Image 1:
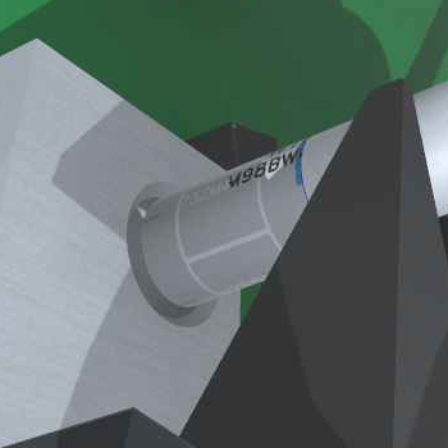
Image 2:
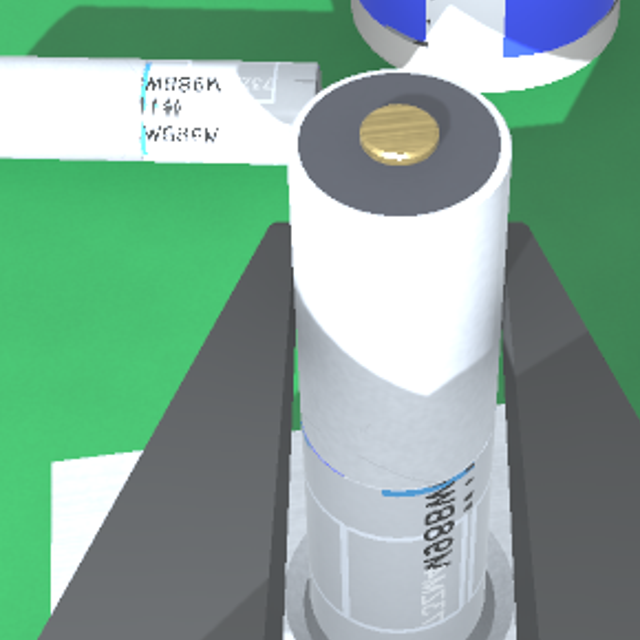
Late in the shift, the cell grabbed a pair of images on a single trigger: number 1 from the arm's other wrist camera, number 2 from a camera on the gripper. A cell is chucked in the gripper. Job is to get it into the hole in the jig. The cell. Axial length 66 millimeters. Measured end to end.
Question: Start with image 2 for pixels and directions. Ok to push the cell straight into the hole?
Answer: Yes. It's lined up and straight, so guide it straight in.
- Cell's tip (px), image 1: [177, 251]
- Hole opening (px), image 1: [176, 252]
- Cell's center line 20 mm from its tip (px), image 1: [277, 212]
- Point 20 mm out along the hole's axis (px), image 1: [277, 213]
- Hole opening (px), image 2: [399, 589]
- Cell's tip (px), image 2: [397, 589]
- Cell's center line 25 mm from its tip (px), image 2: [398, 443]
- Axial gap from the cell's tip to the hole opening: 0 mm
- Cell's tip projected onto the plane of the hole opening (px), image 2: [397, 590]
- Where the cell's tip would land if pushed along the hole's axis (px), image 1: [176, 252]
